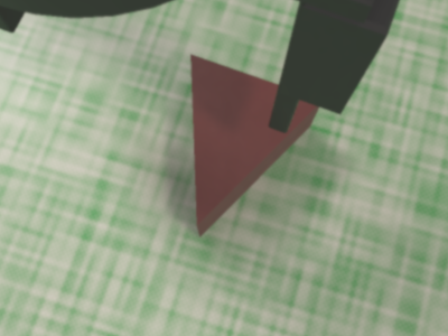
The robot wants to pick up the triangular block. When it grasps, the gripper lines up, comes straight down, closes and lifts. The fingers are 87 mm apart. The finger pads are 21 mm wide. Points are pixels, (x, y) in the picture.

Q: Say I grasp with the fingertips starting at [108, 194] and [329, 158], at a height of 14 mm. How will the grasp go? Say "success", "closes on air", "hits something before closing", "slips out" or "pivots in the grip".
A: success
